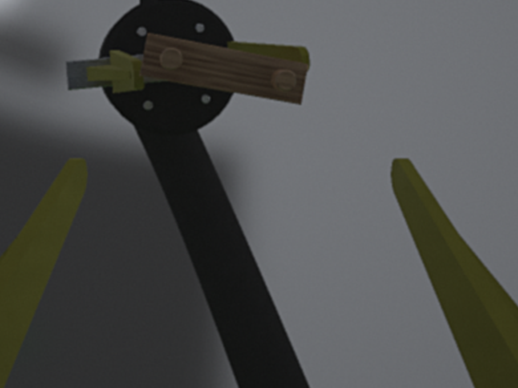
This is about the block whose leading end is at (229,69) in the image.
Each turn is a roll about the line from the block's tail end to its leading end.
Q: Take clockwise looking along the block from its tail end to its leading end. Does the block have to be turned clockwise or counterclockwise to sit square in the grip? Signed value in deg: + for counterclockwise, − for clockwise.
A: -16
